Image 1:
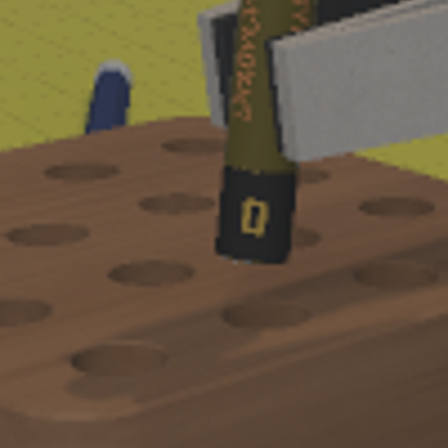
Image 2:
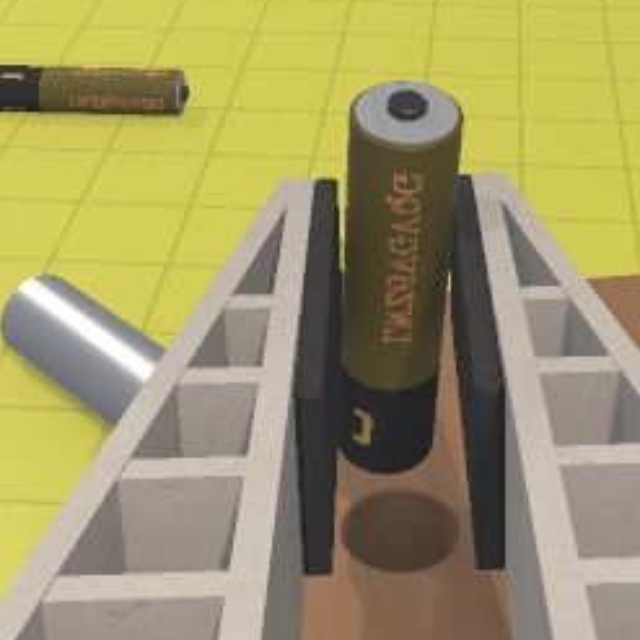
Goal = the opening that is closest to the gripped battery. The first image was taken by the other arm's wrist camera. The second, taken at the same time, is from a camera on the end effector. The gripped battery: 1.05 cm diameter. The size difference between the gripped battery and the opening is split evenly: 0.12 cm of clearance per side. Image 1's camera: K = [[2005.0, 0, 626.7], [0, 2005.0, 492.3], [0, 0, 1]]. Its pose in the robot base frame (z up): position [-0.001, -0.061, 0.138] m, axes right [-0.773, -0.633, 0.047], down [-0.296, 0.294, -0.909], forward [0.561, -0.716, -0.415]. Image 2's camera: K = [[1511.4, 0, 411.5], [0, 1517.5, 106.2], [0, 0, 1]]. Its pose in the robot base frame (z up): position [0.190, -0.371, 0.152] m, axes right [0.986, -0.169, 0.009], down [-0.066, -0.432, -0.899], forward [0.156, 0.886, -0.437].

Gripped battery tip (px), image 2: [384, 438]
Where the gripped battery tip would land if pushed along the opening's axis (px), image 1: [254, 321]
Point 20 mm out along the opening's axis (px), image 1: [262, 180]

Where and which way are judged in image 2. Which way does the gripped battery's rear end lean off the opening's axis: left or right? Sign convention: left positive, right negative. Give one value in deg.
-2.6

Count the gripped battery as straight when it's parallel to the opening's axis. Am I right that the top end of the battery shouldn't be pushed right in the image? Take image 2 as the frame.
Yes
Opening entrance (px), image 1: [266, 313]
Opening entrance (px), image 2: [400, 528]
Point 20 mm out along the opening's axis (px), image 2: [401, 377]

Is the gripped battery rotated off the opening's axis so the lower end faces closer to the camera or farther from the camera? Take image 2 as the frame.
Farther

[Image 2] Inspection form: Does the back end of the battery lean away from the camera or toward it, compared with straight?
The back end leans 10.3° toward the camera.
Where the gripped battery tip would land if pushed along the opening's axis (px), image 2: [384, 508]
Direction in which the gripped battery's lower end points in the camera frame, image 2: [-0.06, 0.81, 0.59]
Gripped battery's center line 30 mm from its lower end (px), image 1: [273, 45]
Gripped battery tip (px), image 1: [252, 258]

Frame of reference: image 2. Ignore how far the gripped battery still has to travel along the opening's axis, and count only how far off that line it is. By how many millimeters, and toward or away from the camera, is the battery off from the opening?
3.2 mm away from the camera.

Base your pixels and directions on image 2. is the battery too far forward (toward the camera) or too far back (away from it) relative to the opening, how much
too far back, 3.2 mm
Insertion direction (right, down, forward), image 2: [-0.01, 0.90, 0.44]

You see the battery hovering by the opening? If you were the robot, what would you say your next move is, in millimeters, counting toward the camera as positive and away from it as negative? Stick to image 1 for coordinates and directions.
-3.2 mm

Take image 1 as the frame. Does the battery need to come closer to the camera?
No.
